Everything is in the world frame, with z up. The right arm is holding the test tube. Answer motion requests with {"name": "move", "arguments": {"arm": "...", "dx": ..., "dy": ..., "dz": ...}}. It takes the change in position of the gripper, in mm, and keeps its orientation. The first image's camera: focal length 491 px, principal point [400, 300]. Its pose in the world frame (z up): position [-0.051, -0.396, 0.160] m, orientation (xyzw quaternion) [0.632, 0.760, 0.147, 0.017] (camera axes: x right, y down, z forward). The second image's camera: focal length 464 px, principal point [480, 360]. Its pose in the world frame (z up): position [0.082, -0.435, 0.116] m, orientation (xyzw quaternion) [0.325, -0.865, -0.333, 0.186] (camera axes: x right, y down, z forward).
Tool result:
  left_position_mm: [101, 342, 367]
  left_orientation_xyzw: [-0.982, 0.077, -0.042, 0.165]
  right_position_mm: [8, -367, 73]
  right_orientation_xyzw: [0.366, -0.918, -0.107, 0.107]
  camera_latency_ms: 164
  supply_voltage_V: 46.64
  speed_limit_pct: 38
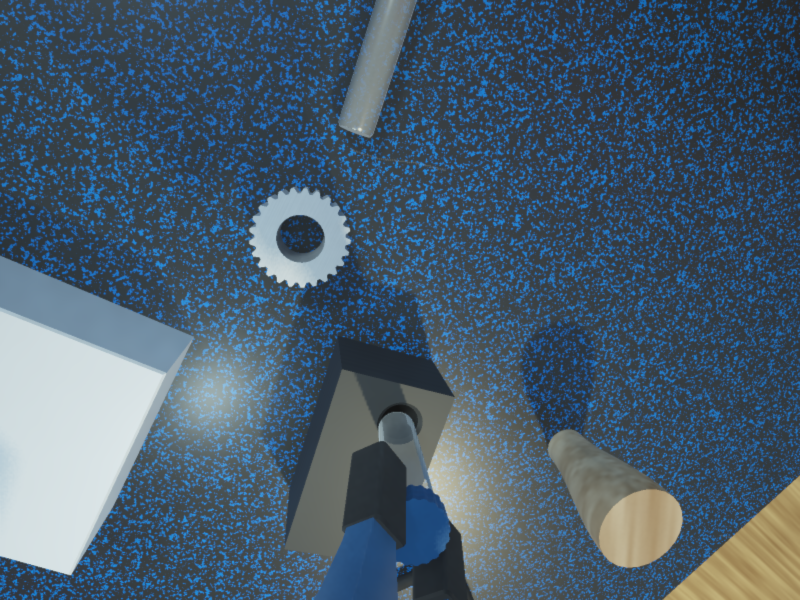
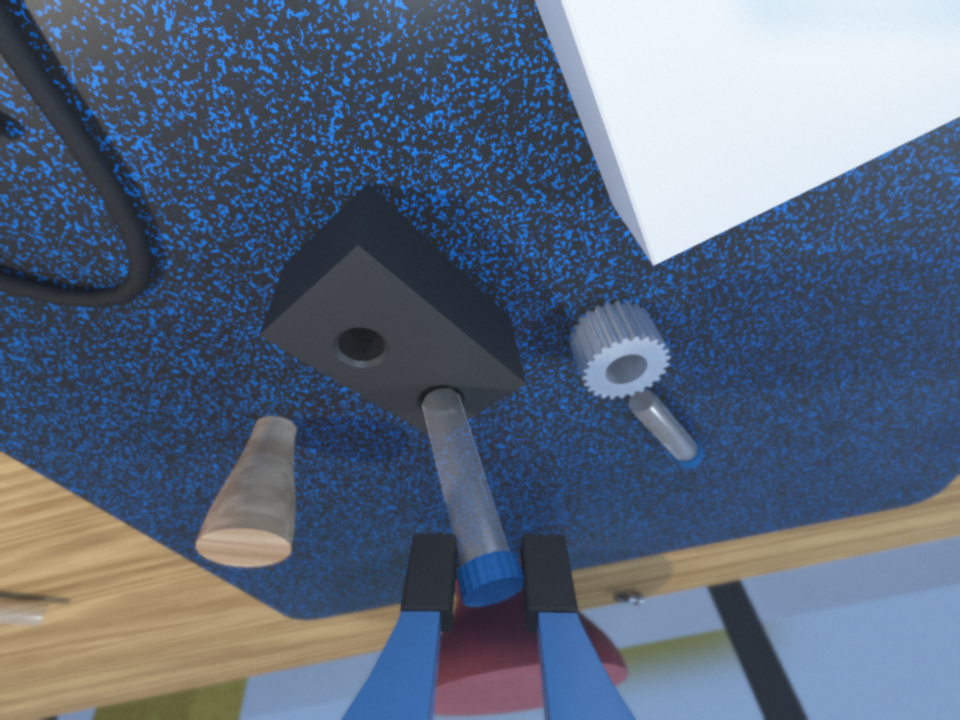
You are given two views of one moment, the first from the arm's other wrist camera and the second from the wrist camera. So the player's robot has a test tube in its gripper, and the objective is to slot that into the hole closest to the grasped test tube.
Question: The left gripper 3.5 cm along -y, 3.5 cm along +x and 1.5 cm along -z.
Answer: {"name": "move", "arguments": {"arm": "left", "dx": 35, "dy": -35, "dz": -15}}

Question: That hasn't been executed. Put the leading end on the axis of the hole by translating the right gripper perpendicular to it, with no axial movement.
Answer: {"name": "move", "arguments": {"arm": "right", "dx": -1, "dy": 1, "dz": 0}}
